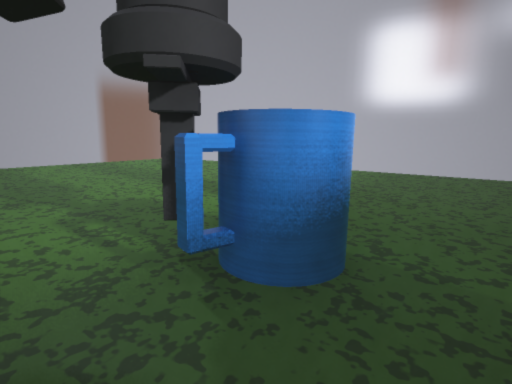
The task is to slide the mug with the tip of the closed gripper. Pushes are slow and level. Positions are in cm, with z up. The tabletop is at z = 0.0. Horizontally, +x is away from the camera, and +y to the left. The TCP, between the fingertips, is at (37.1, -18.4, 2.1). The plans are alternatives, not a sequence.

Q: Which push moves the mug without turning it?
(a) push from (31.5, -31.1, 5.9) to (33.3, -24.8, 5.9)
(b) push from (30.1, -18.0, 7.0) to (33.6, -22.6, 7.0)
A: (b)
